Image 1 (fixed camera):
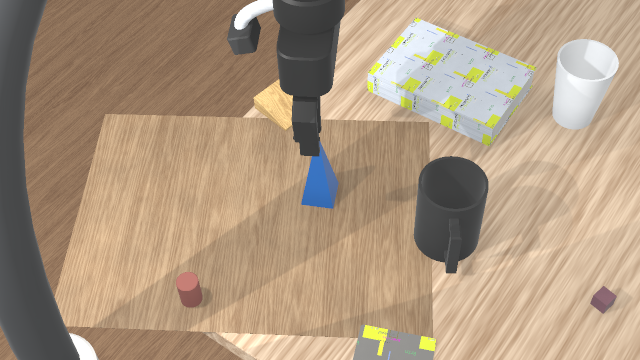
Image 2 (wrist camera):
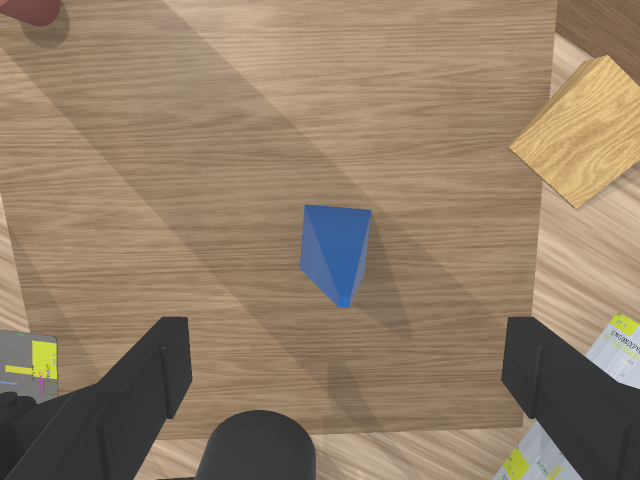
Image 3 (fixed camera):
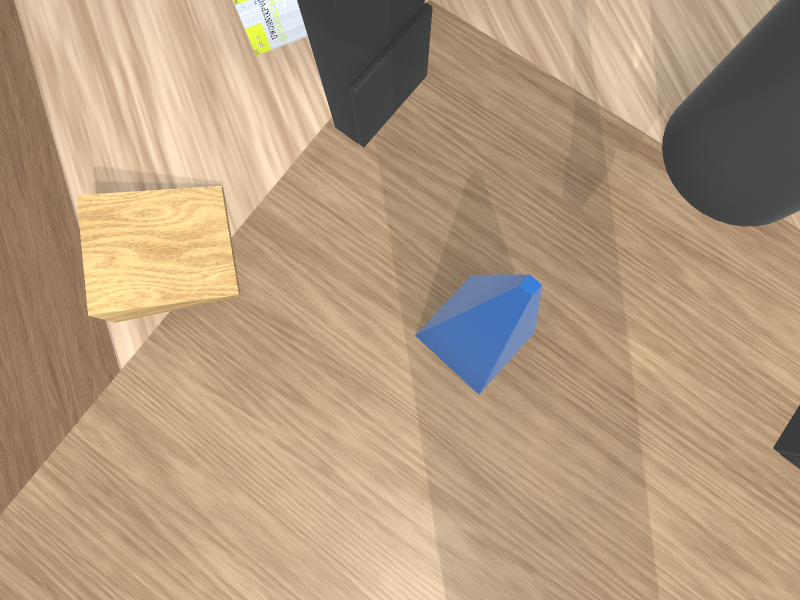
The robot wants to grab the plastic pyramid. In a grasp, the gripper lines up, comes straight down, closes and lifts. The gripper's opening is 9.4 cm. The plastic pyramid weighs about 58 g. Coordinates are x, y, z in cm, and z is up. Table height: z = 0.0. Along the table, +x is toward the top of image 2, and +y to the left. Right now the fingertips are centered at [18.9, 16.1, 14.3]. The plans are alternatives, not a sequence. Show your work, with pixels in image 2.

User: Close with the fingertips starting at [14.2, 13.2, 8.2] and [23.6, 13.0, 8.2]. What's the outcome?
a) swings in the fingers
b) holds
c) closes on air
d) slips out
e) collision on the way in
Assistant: Open fingertips: [399, 376] and [415, 171]
Their height above the table: 8.2 cm
Way in: clear.
Between the pads: nothing. They close 1.2 cm to the side of it.
Answer: c

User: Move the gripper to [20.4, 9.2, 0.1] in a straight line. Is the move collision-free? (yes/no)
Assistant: Path of the gripper's tip: [347, 349] to [447, 213]
Height above the table: 14.3 cm to 0.1 cm
After 9.0 cm, a finger hits the plastic pyramid at [320, 271].
Answer: no
